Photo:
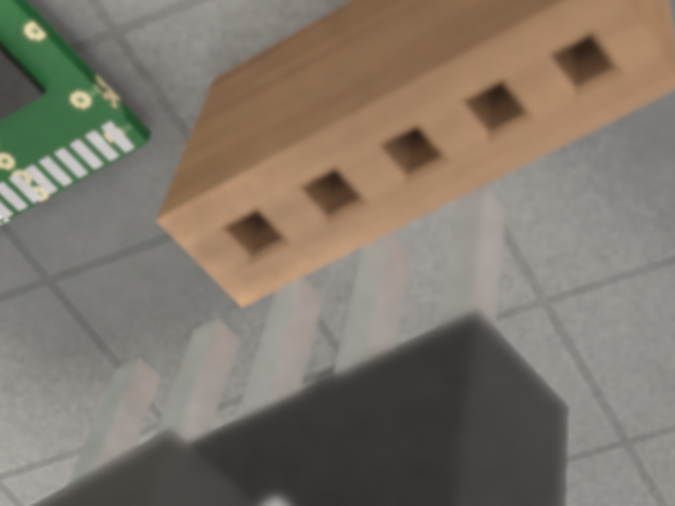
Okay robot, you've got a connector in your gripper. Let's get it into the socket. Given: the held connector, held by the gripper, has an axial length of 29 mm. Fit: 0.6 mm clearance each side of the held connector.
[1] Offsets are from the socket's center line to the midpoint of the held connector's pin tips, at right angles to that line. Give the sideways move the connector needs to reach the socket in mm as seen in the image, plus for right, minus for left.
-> +6.2 mm
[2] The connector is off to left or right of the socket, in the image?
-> Left
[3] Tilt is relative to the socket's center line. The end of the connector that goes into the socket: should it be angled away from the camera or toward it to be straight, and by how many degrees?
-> Away from the camera, 2°
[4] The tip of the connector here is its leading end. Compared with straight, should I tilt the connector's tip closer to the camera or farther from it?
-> Farther from the camera.
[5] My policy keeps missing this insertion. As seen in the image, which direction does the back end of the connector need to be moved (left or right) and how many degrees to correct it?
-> Right, 2 degrees
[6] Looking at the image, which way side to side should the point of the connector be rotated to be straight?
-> Left
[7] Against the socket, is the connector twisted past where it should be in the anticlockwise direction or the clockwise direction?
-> anticlockwise
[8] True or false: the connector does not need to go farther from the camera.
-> True
